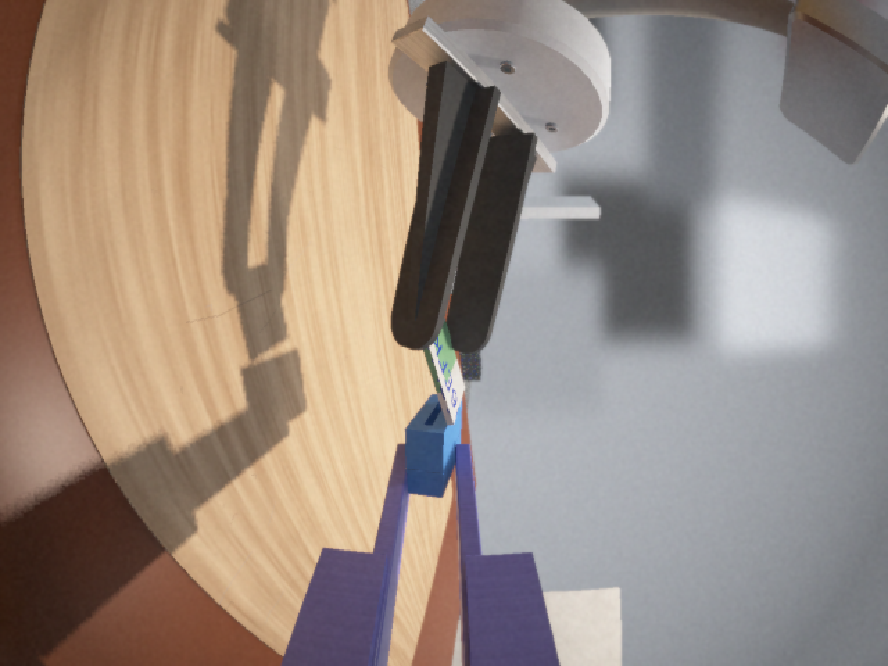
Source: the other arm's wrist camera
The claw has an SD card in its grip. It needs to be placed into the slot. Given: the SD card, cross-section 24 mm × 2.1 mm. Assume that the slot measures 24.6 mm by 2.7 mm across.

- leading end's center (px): (457, 405)
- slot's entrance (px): (436, 410)
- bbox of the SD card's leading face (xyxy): [447, 387, 465, 425]
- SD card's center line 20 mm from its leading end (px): (440, 351)
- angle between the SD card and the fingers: 32°
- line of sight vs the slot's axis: 68°
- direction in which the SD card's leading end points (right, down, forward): [0.27, 0.92, 0.27]
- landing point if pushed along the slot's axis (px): (456, 412)
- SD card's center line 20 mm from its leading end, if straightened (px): (458, 346)
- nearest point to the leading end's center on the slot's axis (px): (437, 403)
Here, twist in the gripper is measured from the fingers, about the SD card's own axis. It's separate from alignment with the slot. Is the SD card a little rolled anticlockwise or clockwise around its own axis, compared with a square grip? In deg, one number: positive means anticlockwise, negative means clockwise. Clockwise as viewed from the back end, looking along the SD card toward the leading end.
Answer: 22
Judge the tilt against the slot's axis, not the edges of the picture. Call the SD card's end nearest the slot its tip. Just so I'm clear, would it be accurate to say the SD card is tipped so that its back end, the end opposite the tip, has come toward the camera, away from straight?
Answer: Yes
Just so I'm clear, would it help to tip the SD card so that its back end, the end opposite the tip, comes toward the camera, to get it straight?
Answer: No
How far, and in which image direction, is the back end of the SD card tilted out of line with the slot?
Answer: 17° to the left
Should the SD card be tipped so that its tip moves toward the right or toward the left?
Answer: Its tip should move toward the left.
